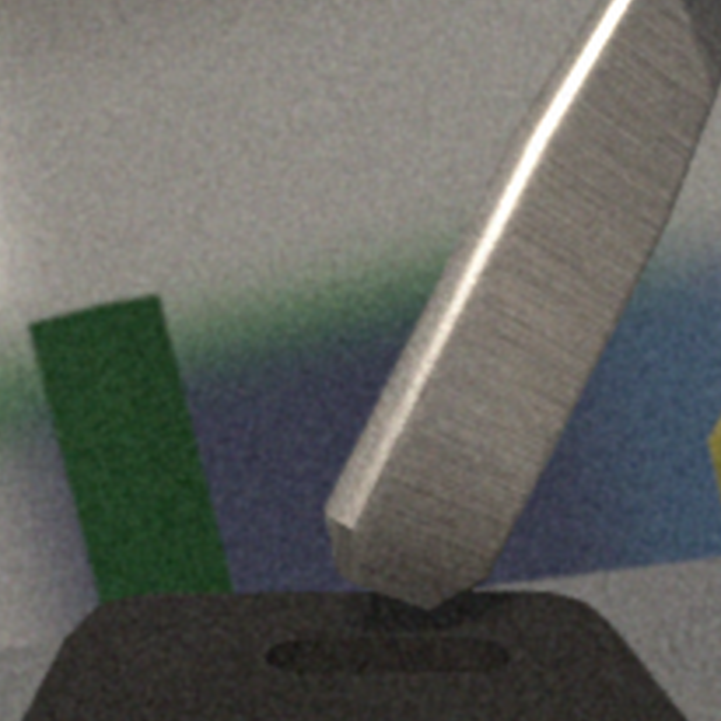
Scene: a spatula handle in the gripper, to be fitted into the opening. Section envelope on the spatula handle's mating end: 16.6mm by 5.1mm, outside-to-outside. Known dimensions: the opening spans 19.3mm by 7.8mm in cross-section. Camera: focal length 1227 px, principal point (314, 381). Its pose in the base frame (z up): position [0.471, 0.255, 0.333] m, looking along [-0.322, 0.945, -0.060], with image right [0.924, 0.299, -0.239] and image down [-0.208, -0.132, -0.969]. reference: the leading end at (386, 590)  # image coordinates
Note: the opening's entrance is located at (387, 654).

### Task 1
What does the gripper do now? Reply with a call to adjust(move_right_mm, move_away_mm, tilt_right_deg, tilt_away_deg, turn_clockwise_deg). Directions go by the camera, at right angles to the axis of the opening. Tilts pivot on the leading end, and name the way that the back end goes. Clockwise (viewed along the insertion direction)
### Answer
adjust(0.1, -2.1, -26, -6, 28)
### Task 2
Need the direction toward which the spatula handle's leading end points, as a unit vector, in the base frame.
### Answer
[-0.61, -0.20, -0.77]
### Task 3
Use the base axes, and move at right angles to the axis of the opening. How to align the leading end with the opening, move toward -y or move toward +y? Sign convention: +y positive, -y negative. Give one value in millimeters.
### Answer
-2.0
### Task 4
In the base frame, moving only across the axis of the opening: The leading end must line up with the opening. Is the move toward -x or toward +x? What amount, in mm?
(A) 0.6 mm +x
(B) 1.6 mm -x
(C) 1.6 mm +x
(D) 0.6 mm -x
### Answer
A
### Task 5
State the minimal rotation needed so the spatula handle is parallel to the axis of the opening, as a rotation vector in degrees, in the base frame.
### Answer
[12, -24, -3]
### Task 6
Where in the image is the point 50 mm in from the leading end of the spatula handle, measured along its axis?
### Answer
(672, 20)
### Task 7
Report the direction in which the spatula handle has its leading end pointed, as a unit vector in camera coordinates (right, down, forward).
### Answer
[-0.44, 0.90, 0.05]
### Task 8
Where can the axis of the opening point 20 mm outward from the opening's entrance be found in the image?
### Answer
(388, 403)
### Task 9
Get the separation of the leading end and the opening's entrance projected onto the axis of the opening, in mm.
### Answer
4.6 mm
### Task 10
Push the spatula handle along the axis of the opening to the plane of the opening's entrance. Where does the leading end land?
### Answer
(385, 645)
